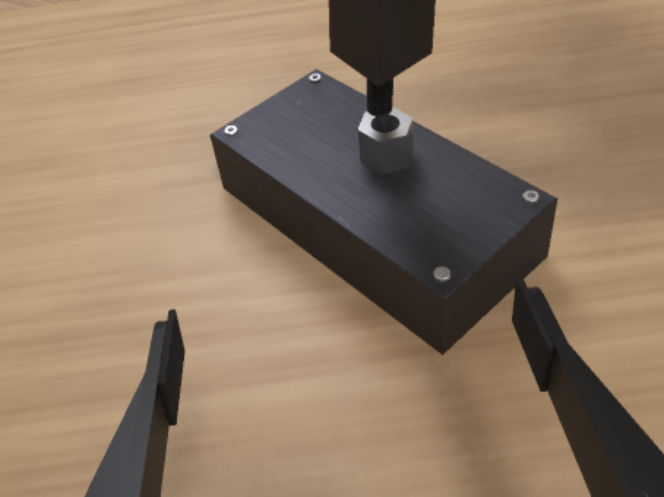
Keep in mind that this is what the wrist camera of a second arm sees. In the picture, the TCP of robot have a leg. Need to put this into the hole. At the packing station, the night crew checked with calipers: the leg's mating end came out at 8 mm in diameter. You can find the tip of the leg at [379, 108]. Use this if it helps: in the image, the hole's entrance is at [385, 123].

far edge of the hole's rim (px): [384, 114]
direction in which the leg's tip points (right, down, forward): [0.06, 0.64, 0.77]
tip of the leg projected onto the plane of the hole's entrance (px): [380, 123]
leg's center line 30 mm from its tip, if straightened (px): [374, 22]
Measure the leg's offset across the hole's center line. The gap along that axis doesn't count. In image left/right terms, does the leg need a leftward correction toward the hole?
No
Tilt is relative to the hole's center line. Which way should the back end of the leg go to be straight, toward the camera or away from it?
Away from the camera, by 7°.
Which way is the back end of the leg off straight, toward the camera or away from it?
Toward the camera, by 7°.
